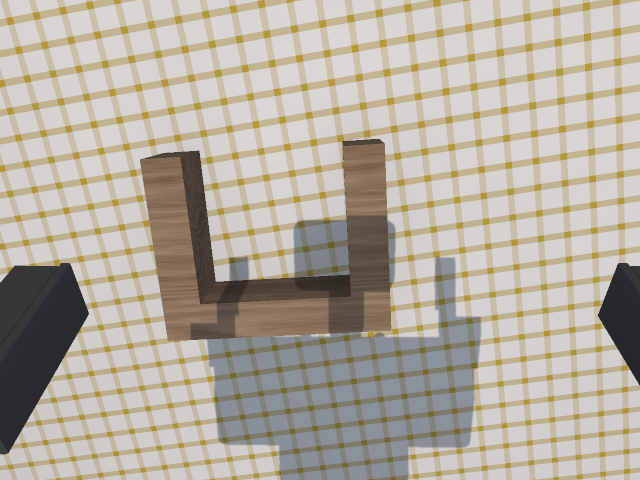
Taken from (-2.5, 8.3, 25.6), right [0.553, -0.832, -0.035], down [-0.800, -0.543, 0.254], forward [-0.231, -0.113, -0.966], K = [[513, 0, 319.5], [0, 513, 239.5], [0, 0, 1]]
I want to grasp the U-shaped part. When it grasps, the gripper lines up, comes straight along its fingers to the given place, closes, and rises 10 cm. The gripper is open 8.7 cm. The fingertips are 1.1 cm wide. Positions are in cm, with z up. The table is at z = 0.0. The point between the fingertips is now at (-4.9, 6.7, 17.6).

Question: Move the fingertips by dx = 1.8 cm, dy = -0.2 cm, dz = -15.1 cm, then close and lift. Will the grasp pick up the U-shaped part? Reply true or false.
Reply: true

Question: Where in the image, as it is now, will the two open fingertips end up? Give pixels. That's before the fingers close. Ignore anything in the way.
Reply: (267, 142) and (464, 140)

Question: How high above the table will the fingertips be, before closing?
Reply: 2.5 cm
